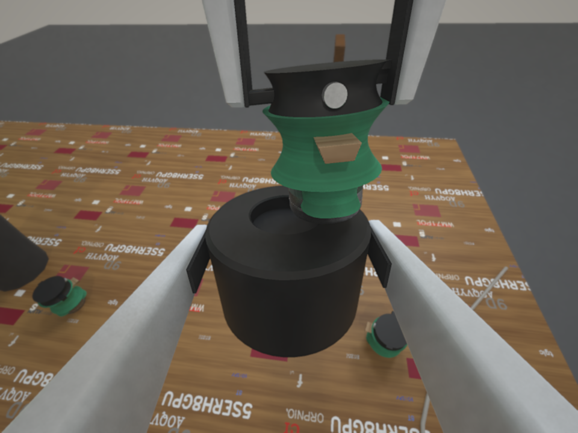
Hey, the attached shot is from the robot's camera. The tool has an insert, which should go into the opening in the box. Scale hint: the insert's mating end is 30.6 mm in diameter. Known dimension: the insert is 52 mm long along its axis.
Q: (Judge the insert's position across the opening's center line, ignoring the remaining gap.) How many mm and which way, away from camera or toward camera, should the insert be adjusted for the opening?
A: 4 mm away from the camera.

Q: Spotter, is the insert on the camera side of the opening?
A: Yes

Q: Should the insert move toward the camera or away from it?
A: away

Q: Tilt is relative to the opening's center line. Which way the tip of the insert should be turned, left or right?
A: It should be turned to the left.

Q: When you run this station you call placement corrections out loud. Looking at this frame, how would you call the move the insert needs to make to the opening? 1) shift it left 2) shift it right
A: 1

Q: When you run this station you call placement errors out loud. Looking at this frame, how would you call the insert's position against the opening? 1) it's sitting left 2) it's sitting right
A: 2

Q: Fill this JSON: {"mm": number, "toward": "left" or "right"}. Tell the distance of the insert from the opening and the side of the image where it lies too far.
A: {"mm": 17, "toward": "right"}
